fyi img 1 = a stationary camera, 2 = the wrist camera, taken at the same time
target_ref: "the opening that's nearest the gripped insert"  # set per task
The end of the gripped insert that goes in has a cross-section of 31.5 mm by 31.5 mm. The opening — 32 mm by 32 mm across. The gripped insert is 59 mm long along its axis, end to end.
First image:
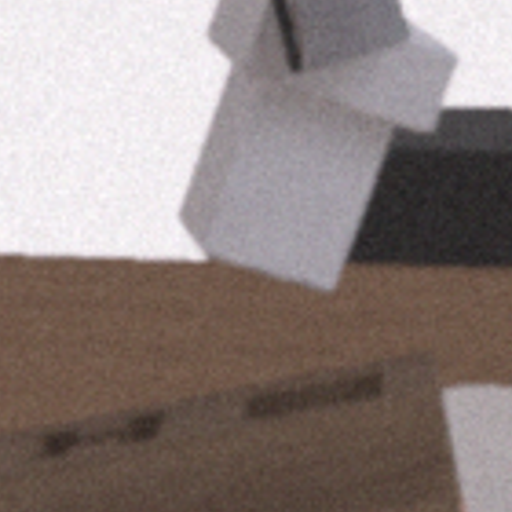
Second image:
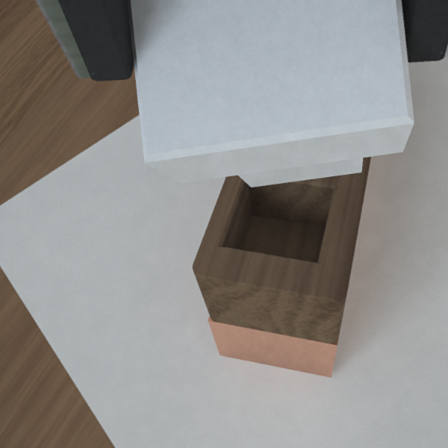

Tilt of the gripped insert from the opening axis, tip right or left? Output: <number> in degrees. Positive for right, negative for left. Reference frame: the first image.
-31

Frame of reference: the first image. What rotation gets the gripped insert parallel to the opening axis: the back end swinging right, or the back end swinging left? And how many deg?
Left, 31 degrees

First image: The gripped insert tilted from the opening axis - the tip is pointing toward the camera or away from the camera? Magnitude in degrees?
Away, 4 degrees

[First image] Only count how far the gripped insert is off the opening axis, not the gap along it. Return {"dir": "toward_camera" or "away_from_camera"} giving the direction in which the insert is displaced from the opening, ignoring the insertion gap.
{"dir": "away_from_camera"}

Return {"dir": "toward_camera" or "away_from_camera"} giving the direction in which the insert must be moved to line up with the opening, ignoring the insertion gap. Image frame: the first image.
{"dir": "toward_camera"}

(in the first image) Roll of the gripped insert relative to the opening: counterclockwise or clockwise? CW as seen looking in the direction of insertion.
Counterclockwise

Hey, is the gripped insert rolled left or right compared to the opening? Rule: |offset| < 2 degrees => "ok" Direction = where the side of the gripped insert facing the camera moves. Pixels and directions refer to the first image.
Right

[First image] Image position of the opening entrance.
[309, 395]

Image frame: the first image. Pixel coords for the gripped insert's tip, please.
[251, 257]

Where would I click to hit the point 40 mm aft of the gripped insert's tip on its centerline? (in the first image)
[313, 88]

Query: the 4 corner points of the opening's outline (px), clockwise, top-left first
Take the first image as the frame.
[245, 394], [381, 368], [378, 396], [235, 423]

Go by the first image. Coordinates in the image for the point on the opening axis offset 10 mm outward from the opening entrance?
[301, 352]

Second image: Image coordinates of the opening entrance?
[280, 214]

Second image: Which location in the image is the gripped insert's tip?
[300, 125]

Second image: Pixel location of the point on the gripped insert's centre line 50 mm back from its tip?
[268, 33]

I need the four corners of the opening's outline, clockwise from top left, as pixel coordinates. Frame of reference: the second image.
[246, 173], [334, 186], [317, 261], [221, 244]

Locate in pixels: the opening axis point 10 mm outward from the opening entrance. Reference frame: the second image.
[279, 194]

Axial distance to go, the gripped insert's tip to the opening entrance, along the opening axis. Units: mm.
33 mm

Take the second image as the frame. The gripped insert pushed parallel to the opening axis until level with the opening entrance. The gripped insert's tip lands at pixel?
[299, 201]

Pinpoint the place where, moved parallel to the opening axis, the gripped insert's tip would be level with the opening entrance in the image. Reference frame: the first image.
[280, 396]

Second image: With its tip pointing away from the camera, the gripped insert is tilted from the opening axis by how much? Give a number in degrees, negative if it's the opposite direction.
31

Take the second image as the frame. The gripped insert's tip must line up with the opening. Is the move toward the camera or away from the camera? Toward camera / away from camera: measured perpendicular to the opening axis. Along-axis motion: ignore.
Toward

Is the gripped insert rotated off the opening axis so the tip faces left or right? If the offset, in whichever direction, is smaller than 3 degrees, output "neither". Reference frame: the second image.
Right

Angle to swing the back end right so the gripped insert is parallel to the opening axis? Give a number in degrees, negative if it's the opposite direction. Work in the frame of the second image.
8

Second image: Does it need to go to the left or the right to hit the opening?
left

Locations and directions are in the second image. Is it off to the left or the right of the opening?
right
